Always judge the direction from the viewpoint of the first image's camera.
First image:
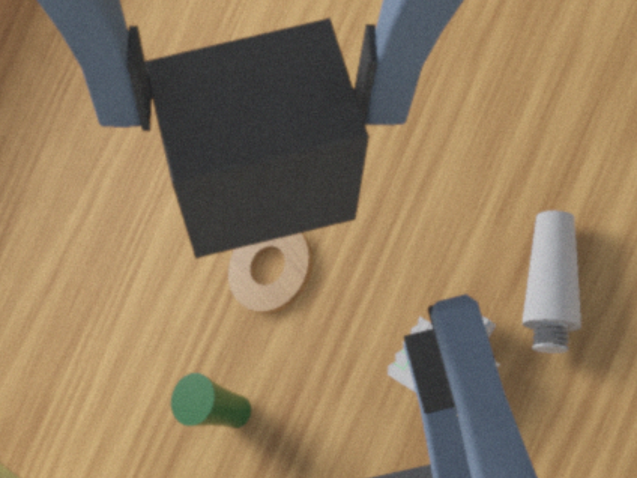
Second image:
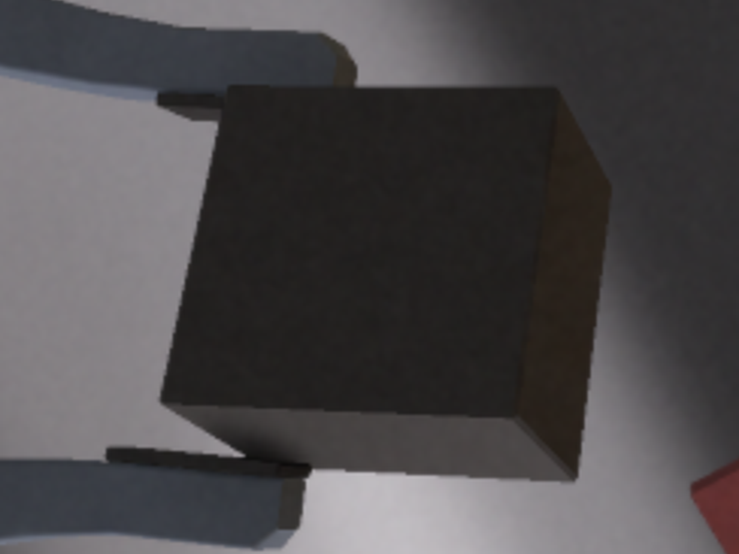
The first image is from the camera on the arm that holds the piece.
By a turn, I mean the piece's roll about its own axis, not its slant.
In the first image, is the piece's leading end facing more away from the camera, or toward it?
away
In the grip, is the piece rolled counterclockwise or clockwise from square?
counterclockwise
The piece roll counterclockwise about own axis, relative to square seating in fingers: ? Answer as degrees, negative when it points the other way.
13.2
